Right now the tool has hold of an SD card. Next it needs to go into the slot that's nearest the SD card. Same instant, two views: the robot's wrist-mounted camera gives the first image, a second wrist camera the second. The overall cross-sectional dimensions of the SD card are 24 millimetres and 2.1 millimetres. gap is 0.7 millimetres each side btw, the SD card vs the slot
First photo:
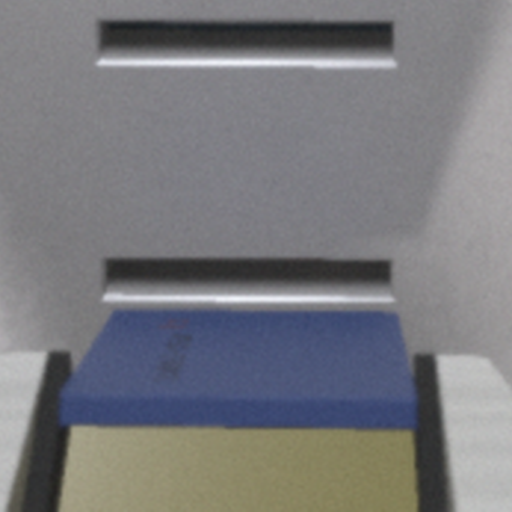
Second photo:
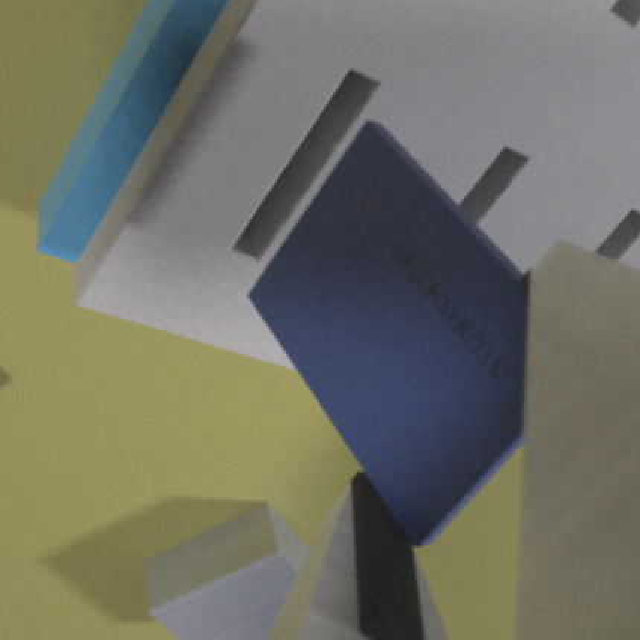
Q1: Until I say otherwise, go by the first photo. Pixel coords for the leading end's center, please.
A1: [255, 322]
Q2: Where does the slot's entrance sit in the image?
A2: [247, 279]
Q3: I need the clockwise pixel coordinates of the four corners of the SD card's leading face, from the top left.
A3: [114, 308], [397, 311], [397, 337], [114, 334]
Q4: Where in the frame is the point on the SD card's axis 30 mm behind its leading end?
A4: [239, 405]
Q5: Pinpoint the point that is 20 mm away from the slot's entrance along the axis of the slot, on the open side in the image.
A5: [238, 418]
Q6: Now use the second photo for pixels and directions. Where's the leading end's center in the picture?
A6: [310, 211]
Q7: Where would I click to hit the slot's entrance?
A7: [301, 170]
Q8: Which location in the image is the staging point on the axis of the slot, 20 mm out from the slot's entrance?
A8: [346, 285]
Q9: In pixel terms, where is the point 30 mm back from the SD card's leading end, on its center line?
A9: [489, 439]
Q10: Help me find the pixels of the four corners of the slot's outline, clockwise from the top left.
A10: [350, 70], [377, 83], [257, 260], [230, 250]
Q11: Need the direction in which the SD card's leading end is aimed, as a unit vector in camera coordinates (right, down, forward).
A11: [-0.51, -0.63, 0.59]
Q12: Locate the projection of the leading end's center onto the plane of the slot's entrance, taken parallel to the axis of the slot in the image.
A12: [296, 176]
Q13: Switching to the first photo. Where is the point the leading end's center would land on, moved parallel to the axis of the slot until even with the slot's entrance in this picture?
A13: [258, 279]
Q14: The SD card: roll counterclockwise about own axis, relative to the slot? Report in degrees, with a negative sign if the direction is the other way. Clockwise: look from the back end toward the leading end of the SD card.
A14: 0
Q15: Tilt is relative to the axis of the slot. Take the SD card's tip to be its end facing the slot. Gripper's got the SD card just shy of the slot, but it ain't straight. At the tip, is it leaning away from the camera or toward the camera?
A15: Away
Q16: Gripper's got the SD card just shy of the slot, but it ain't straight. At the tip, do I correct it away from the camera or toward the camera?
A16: Toward
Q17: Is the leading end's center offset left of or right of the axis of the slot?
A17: Right
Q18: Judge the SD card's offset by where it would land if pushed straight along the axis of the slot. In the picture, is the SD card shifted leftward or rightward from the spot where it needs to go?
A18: It's shifted rightward.
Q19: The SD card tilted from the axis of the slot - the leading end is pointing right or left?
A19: Right
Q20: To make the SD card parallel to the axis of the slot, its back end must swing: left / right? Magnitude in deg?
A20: Right, 2 deg
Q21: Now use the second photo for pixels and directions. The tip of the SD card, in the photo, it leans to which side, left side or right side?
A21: left
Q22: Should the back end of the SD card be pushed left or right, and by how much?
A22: Left, 14°
